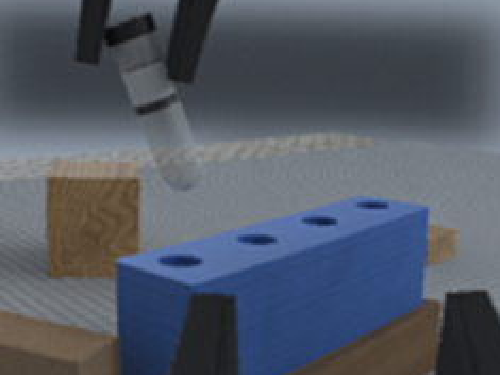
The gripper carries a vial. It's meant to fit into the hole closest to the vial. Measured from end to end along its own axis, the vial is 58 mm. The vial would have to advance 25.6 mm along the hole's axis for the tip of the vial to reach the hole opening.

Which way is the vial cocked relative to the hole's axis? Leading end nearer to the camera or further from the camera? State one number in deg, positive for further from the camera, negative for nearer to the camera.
4

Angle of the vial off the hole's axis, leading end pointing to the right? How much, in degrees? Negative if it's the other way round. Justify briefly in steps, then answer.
Leading end at [188, 188]
50 mm back along its center line: [134, 45]
If it were straight, that would be at [191, 35]
The difference has a component of 56.5 px to the left
At about 3.1 px/mm, that's 56.5 / 3.1 = 18.2 mm
Its rear end leans asin(18.2 / 50) = 21° that way, so its leading end points to the right
Final answer: 21
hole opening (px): [180, 260]
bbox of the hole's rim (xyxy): [158, 254, 202, 267]
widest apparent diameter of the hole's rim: 44 px
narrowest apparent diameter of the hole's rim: 12 px
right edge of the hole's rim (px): [202, 261]
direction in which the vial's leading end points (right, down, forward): [0.32, 0.93, 0.15]
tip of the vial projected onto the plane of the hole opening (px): [187, 263]
